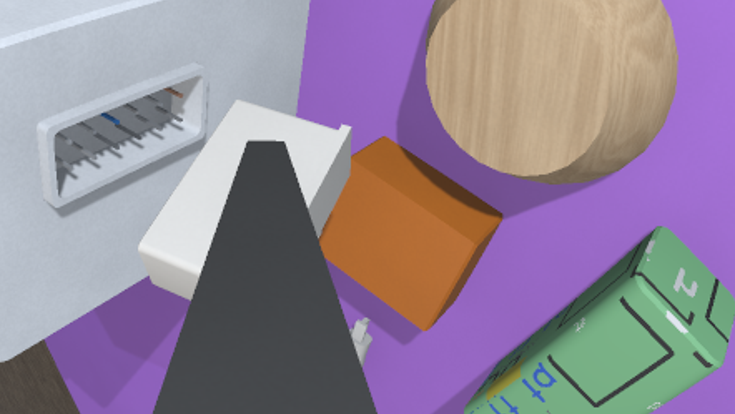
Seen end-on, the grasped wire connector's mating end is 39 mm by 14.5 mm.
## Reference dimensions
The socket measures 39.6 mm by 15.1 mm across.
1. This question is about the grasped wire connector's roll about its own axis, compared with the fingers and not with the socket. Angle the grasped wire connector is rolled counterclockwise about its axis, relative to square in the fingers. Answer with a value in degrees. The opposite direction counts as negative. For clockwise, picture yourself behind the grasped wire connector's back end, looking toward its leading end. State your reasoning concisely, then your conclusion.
Across its leading end, its midline runs from (144, 267) to (241, 119)
Square in the fingers, that would run from (139, 249) to (242, 138)
So it's rolled about 16° counterclockwise
Answer: +16
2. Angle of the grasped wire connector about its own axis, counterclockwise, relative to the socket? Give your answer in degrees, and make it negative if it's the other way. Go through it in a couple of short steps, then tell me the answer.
Across its leading end, its midline runs from (144, 267) to (241, 119)
Matched to the socket, that would run from (139, 240) to (241, 146)
So it's rolled about 22° counterclockwise
Answer: +22
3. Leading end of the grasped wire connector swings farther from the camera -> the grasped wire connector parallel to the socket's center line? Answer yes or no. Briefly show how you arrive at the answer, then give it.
Leading end at (195, 188)
10 mm back along its center line: (240, 205)
If it were straight, that would be at (233, 210)
The difference has a component of 5.2 px farther from the camera
At about 2.75 px/mm, that's 5.2 / 2.75 = 1.9 mm
Its back end leans asin(1.9 / 10) = 11° that way, so its leading end points closer to the camera
Answer: yes
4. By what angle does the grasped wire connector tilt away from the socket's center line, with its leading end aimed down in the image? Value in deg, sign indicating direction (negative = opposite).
+9
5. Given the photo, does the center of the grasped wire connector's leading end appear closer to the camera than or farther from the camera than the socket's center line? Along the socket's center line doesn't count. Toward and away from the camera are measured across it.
farther
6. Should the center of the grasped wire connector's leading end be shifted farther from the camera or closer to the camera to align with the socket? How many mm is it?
closer, 4.4 mm
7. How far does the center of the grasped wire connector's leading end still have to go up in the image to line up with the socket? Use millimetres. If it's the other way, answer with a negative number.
+3.5
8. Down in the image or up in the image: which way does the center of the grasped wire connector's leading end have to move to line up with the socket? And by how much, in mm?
up, 3.5 mm
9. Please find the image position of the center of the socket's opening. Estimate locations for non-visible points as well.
(134, 133)
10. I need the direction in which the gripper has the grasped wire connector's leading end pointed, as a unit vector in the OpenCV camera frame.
[-0.90, -0.31, 0.30]
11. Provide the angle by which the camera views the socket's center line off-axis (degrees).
48°
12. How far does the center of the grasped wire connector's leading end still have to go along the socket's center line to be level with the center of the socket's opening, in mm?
17.1 mm
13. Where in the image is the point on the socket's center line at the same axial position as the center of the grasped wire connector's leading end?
(192, 166)
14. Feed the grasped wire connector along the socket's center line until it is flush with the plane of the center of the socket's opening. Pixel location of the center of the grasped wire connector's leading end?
(138, 155)
